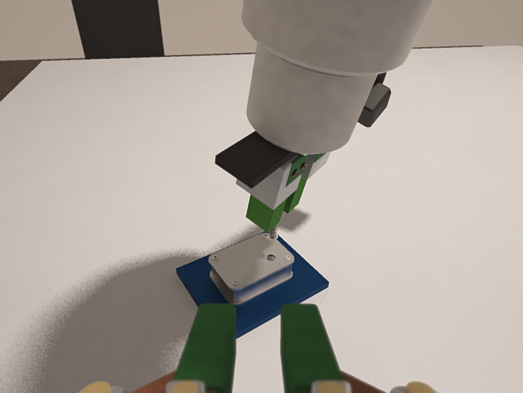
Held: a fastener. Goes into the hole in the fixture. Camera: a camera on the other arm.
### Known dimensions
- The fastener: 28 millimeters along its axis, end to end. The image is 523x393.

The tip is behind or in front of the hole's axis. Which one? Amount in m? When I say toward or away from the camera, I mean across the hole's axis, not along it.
Behind, 0.0006 m
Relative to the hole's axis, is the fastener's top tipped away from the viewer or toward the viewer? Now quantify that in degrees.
Hard to tell from this view: somewhere between 1° toward and 35° away. I'd look again from closer, or from another side.
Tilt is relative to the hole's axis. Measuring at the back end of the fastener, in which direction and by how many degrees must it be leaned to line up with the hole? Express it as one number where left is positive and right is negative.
-10°
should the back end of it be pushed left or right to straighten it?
right
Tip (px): (273, 237)
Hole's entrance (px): (270, 257)
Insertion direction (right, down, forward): [-0.02, 0.83, 0.56]
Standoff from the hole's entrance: 0.0190 m
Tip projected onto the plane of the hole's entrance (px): (272, 257)
